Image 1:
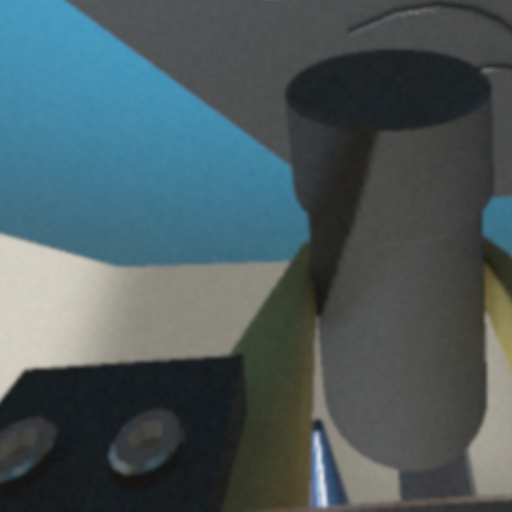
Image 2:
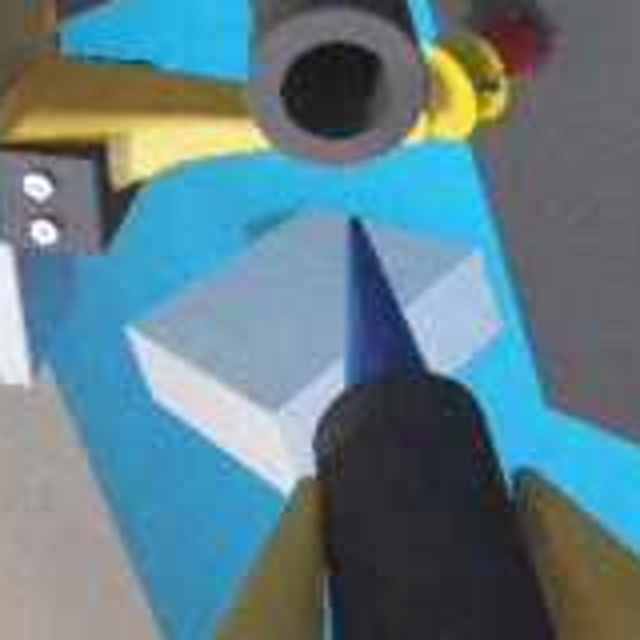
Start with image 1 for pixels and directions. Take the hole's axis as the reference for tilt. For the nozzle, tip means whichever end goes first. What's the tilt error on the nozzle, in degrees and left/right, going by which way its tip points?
2° left

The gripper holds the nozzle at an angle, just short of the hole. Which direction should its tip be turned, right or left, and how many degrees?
Right, 2 degrees

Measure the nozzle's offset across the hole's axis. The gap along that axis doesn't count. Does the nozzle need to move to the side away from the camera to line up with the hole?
No

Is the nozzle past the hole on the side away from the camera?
Yes

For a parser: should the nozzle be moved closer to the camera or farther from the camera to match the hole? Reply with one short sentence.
It should be moved closer to the camera.

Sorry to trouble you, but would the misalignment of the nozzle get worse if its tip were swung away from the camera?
No

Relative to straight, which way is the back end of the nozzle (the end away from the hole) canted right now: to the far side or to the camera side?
Far side

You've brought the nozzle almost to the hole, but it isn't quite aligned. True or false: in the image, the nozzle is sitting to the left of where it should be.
True

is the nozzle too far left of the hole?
yes

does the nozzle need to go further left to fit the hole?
no
